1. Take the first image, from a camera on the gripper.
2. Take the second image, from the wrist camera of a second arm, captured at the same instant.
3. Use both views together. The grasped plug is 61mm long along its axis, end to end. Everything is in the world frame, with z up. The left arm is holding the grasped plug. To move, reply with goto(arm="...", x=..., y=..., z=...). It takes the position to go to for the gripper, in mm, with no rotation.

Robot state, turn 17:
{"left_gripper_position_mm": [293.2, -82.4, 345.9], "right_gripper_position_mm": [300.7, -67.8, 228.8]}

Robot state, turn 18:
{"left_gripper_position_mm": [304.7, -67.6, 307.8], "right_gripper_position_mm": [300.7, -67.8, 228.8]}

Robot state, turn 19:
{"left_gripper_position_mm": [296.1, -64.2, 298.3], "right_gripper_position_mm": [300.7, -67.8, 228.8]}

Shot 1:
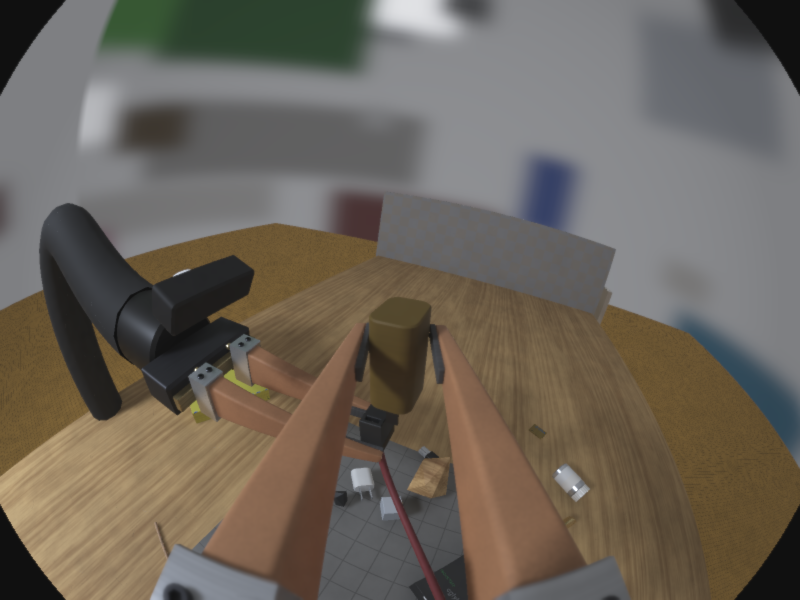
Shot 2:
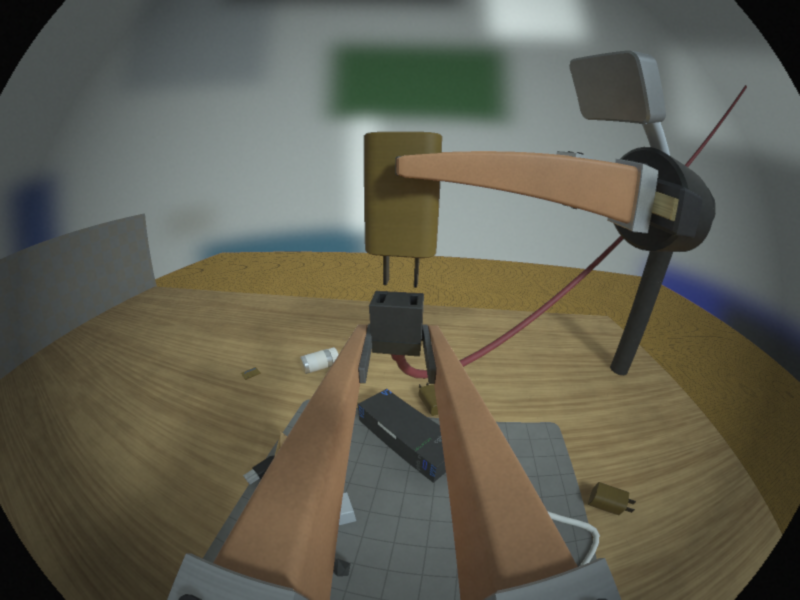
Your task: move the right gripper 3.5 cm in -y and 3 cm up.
goto(arm="right", x=300.7, y=-102.8, z=258.8)
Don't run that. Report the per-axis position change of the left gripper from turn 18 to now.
[-8.6, 3.4, -9.5]
